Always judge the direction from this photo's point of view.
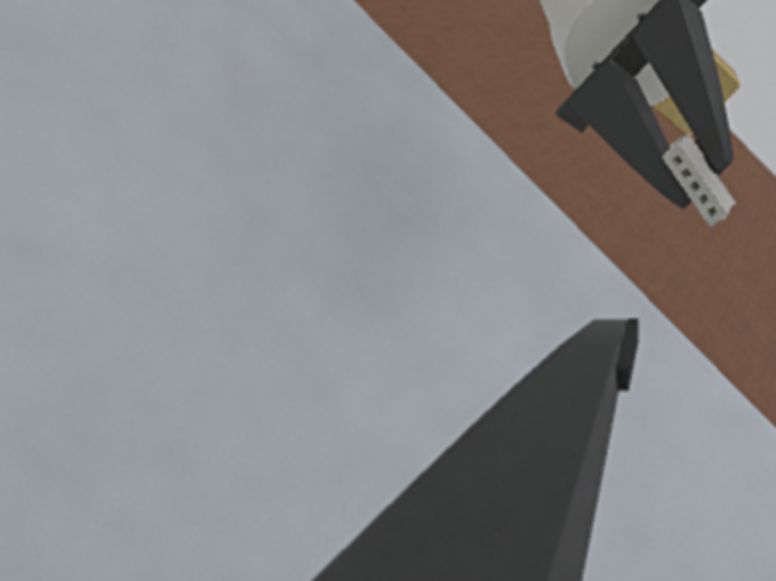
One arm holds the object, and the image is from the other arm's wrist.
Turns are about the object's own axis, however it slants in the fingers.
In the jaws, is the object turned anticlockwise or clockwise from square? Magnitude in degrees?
clockwise, 11°
